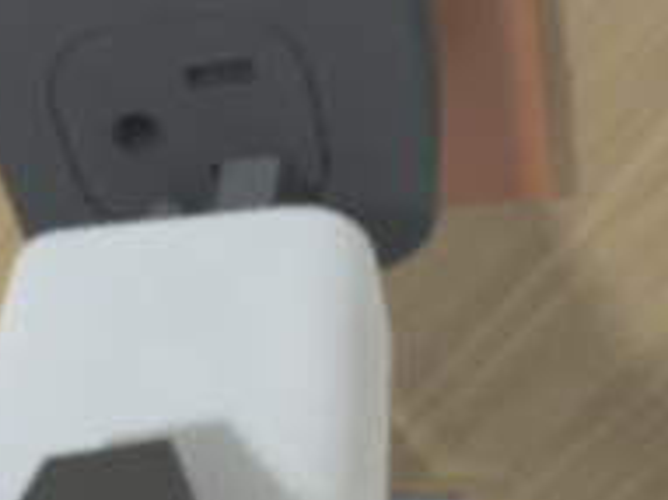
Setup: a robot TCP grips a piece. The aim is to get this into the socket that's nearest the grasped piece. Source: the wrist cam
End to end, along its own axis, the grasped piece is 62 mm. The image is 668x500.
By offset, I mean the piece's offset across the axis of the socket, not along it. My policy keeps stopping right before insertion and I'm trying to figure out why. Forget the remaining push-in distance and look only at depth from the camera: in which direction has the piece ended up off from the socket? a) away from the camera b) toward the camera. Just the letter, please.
a

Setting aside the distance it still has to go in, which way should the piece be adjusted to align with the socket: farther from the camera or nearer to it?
Nearer

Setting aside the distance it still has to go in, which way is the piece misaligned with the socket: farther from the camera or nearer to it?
Farther

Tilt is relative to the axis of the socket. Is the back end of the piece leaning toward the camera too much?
No

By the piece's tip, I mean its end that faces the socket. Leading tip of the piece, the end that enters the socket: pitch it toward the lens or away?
Away

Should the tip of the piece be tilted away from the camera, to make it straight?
Yes

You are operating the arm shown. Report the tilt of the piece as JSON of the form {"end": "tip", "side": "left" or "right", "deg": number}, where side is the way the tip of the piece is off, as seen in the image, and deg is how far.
{"end": "tip", "side": "left", "deg": 3.2}

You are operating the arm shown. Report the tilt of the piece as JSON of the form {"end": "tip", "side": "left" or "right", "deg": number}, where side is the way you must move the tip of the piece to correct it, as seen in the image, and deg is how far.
{"end": "tip", "side": "right", "deg": 3.2}

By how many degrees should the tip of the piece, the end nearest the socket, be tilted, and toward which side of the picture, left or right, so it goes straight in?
3.2° to the right

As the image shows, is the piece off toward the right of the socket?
Yes
